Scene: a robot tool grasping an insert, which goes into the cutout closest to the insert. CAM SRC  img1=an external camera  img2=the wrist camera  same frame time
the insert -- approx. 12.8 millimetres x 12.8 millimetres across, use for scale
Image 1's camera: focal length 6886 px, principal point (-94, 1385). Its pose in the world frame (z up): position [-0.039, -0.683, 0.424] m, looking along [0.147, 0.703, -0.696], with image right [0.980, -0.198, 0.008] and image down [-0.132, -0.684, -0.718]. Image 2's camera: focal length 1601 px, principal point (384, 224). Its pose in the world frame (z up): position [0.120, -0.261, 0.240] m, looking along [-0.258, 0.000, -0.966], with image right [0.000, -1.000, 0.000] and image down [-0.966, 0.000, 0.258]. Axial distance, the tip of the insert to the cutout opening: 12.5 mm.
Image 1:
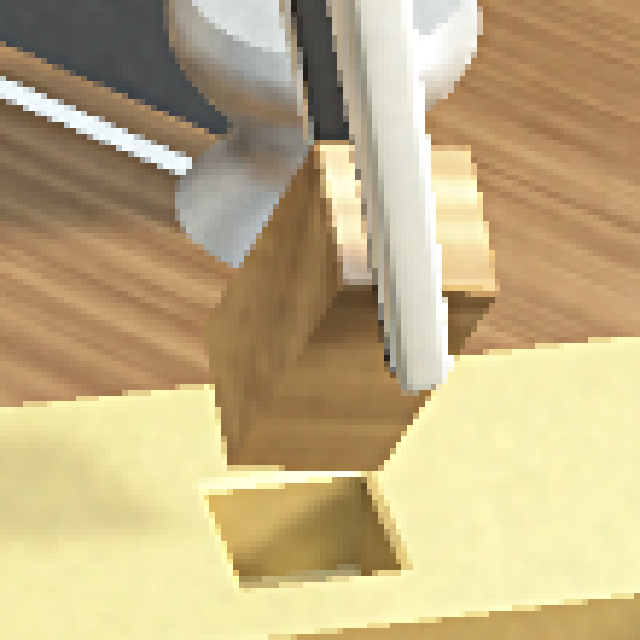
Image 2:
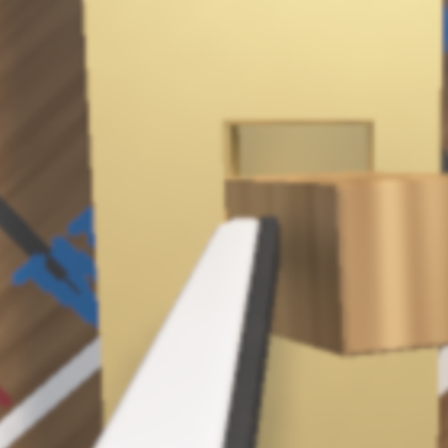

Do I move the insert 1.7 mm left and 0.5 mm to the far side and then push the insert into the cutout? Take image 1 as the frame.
No. That move goes the wrong way. Swing the insert's back end 17° left and 21° to the far side, pivoting on its tip. Shift the insert 1.7 mm right and 0.5 mm to the far side. Then guide it straight in.
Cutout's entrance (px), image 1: (303, 525)
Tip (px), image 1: (289, 402)
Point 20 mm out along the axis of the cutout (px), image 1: (315, 320)
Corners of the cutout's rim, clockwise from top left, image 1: (204, 486), (363, 467), (403, 565), (242, 584)
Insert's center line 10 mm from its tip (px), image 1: (331, 335)
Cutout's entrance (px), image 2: (299, 193)
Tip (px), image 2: (292, 245)
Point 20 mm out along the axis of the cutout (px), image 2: (287, 249)
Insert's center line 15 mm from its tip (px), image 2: (357, 255)
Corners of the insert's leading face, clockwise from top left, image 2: (222, 178), (355, 171), (361, 309), (228, 321)
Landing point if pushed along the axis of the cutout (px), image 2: (299, 211)
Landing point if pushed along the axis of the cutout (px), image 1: (282, 528)
